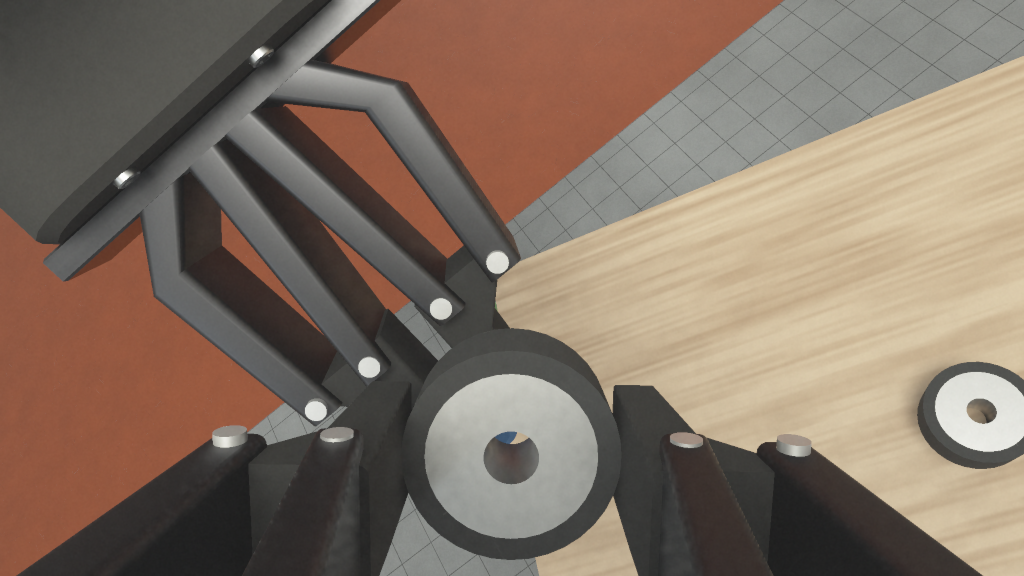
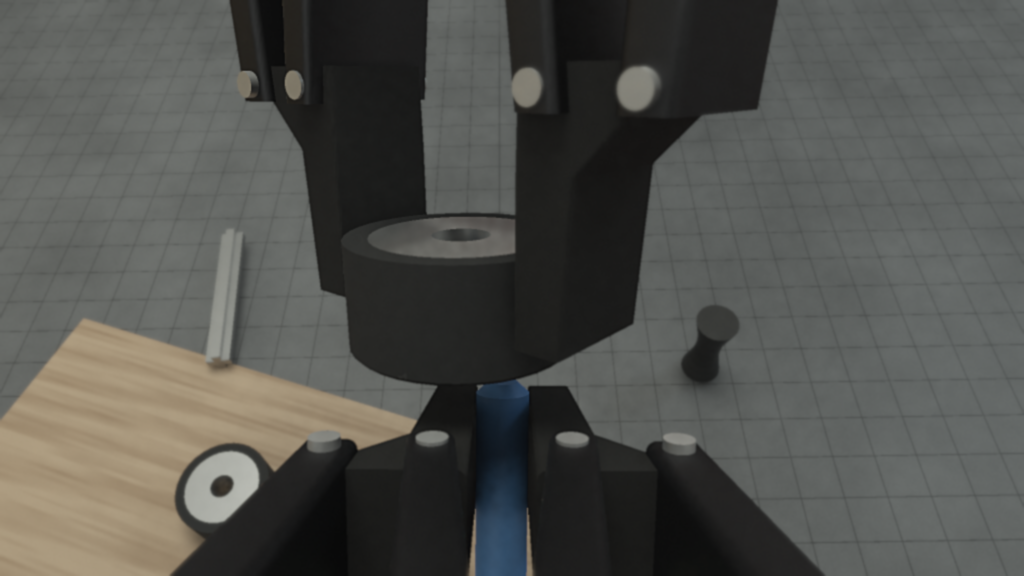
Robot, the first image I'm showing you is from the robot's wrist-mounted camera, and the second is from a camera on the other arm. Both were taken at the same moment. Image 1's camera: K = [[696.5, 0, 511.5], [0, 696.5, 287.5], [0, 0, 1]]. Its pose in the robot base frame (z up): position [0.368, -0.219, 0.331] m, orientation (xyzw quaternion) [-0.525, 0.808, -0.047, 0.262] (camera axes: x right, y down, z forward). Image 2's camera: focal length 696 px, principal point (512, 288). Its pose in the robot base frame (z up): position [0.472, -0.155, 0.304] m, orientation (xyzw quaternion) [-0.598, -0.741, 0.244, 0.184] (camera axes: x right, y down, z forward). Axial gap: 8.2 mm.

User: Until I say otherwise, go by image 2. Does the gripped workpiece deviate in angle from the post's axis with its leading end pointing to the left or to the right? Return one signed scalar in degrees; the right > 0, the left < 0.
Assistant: +1
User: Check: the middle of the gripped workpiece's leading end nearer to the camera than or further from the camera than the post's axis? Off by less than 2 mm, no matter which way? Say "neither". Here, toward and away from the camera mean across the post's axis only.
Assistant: nearer
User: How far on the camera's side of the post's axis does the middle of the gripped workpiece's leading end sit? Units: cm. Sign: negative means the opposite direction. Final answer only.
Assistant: +0.45
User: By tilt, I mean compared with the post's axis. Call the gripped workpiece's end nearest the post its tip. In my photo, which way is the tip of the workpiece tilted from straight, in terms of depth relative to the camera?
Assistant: Away from the camera
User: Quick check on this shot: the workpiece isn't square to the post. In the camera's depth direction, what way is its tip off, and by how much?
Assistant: Away from the camera, 12°
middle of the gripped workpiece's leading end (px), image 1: (511, 421)
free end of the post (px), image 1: (496, 434)
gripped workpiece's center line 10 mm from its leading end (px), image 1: (511, 439)
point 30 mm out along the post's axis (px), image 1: (512, 523)
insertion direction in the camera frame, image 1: [-0.11, -0.32, 0.94]
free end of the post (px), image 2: (502, 381)
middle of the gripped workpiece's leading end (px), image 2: (464, 340)
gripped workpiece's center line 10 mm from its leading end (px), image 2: (462, 285)
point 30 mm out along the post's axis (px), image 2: (504, 215)
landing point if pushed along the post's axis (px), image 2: (463, 387)
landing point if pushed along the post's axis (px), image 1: (507, 401)
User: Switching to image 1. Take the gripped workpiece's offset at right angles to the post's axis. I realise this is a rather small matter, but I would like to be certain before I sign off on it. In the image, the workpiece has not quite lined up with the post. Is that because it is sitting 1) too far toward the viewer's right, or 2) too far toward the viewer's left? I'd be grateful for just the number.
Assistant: 1
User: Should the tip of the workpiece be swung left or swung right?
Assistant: It should be swung left.
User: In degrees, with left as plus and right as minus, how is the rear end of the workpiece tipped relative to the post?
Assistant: +5°
